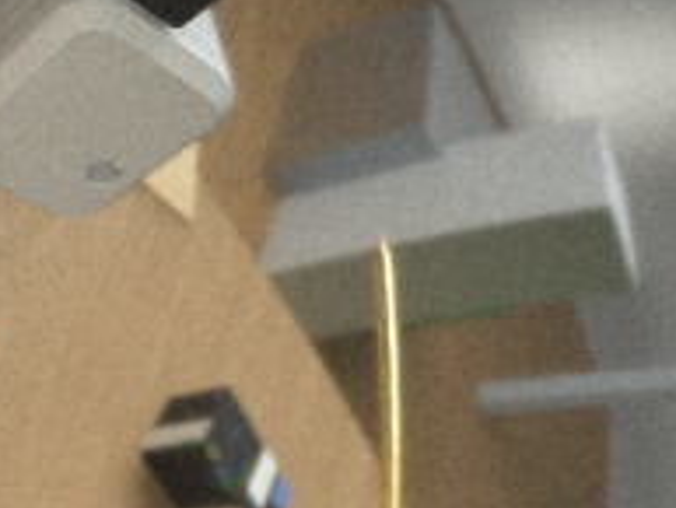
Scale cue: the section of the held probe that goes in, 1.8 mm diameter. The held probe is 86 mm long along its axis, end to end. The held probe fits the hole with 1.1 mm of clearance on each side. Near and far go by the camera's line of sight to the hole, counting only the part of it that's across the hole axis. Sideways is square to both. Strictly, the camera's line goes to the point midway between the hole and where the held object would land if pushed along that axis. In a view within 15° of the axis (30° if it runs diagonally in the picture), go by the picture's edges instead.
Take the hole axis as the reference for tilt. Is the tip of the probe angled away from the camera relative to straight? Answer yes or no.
no
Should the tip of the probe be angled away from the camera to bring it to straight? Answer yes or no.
yes
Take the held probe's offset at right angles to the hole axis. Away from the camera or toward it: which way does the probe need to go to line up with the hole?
away
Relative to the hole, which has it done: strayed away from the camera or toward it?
toward
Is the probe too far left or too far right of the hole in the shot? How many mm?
Right, 27.7 mm
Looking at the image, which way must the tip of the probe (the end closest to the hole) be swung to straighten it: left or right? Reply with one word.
left
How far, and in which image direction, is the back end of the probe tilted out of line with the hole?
8.5° to the left
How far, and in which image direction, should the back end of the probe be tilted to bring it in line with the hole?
8.5° to the right
